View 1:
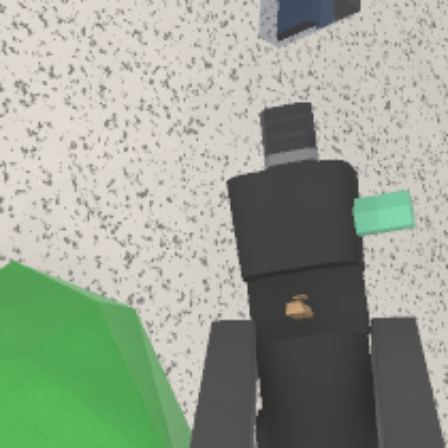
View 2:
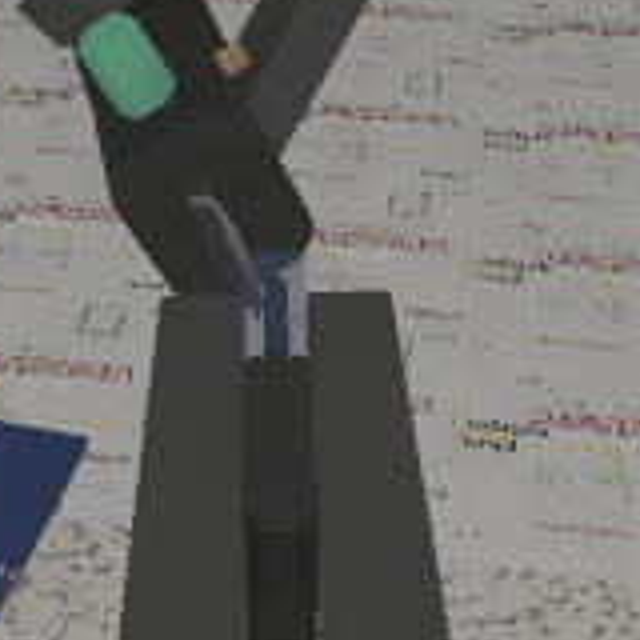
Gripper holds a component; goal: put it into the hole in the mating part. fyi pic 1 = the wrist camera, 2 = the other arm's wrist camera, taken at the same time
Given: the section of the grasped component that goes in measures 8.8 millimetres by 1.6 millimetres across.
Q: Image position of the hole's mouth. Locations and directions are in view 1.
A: x=295, y=30
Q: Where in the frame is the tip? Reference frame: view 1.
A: x=284, y=106
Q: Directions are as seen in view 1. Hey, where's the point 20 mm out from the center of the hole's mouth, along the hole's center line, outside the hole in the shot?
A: x=290, y=141
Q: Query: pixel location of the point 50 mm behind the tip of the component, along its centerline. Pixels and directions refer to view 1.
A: x=322, y=432
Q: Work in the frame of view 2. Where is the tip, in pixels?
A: x=241, y=283
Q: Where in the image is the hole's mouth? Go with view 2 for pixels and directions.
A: x=276, y=314
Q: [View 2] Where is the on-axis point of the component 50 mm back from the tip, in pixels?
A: x=139, y=23
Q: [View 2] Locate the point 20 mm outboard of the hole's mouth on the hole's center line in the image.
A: x=273, y=184
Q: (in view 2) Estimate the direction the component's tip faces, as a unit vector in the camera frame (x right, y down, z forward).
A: [0.23, 0.34, -0.91]
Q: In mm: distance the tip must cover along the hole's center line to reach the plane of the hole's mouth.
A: 11.2 mm
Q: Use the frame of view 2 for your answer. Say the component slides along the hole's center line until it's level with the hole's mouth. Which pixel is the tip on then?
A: x=241, y=361
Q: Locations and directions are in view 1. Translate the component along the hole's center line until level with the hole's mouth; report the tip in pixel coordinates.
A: x=287, y=46
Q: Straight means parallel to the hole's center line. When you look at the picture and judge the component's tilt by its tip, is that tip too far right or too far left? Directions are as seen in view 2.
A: The tip is too far right.
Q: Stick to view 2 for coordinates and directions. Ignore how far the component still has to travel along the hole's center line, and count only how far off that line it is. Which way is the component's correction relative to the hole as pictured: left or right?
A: Right
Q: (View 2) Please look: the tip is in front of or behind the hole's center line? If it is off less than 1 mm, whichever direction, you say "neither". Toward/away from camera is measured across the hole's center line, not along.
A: behind
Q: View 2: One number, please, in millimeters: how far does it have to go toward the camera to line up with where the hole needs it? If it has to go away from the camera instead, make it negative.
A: +4.6 mm
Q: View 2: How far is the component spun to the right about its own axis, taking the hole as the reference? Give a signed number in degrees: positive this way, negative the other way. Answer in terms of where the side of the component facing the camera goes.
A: -28
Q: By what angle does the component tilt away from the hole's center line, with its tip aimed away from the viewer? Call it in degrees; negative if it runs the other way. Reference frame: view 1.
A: -9
